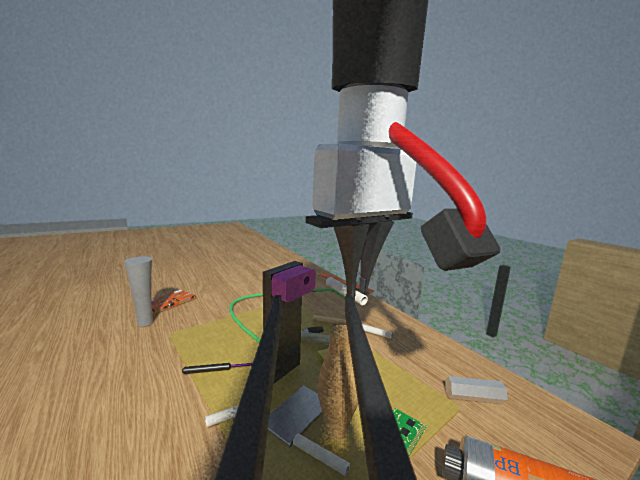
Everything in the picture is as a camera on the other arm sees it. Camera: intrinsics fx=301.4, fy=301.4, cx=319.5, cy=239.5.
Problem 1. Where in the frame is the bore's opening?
[306, 280]
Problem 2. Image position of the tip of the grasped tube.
[329, 281]
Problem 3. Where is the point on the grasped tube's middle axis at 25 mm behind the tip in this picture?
[344, 289]
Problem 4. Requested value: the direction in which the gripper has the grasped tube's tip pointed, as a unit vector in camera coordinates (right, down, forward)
[-0.58, -0.23, 0.78]
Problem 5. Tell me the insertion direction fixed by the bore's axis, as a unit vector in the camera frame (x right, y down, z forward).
[-0.80, -0.18, 0.58]
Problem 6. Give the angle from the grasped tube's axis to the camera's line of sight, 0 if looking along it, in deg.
43
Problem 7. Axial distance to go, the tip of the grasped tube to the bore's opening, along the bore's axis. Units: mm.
26.9 mm
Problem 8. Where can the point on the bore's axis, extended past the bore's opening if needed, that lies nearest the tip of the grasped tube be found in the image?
[326, 287]
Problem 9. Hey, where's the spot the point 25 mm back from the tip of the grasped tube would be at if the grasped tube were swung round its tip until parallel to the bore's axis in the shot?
[349, 287]
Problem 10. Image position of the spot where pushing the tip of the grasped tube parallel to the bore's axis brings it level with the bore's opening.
[309, 275]
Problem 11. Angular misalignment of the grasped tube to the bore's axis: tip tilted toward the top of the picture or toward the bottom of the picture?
up
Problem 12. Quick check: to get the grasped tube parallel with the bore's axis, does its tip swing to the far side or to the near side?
near side
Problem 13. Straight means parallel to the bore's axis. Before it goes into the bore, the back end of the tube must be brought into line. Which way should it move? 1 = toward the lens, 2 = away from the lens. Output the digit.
2
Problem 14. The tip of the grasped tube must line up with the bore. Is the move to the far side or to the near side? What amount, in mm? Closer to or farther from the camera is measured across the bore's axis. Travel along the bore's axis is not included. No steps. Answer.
2.6 mm to the near side
